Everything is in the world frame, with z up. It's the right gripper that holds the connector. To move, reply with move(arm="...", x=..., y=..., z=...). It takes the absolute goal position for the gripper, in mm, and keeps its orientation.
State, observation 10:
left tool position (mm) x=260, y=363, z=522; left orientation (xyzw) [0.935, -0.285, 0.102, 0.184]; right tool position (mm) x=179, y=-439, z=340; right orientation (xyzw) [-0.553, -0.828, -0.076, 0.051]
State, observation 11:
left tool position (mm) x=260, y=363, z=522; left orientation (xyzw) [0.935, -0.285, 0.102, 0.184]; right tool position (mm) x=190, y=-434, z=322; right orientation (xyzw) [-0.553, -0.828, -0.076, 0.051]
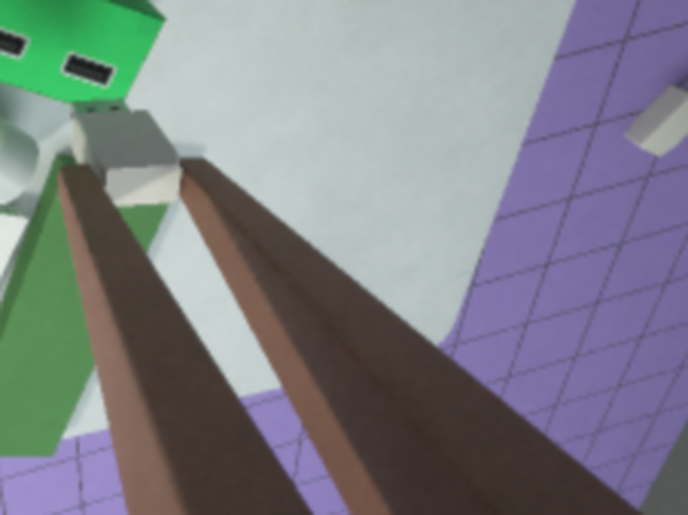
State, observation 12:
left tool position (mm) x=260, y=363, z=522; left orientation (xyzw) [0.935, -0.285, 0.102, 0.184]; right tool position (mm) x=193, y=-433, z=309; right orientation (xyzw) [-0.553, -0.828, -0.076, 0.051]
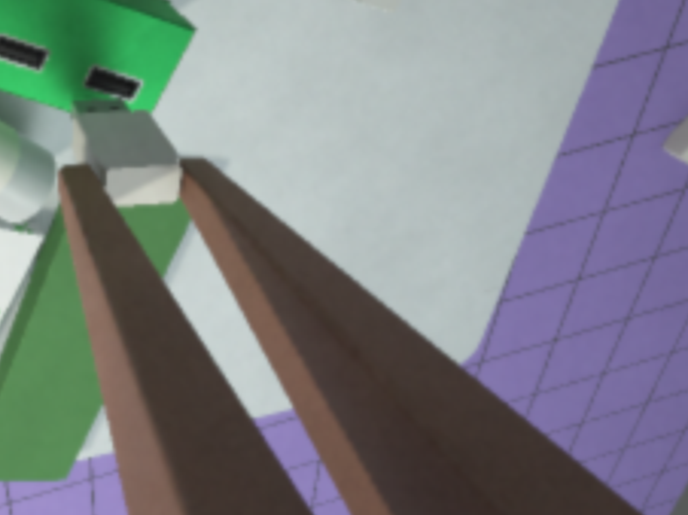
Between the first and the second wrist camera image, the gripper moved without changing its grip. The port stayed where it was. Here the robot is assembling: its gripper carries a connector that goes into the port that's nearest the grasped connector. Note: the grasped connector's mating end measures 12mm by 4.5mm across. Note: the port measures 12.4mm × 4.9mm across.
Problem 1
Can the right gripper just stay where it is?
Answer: move(arm="right", x=193, y=-433, z=309)
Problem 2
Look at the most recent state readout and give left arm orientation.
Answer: [0.935, -0.285, 0.102, 0.184]
